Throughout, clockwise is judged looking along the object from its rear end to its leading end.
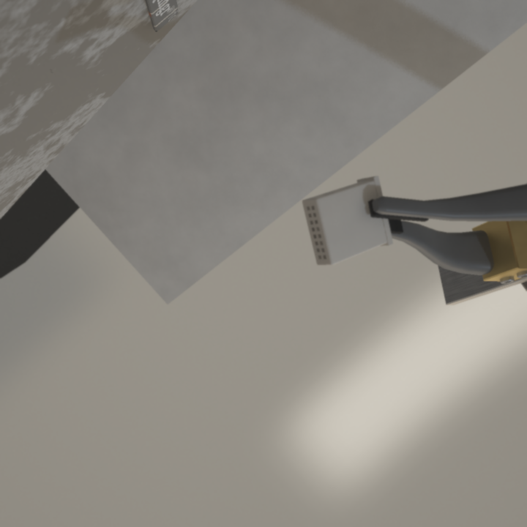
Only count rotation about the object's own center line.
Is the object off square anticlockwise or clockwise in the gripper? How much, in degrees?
17° anticlockwise
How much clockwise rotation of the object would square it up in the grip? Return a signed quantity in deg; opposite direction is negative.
+17
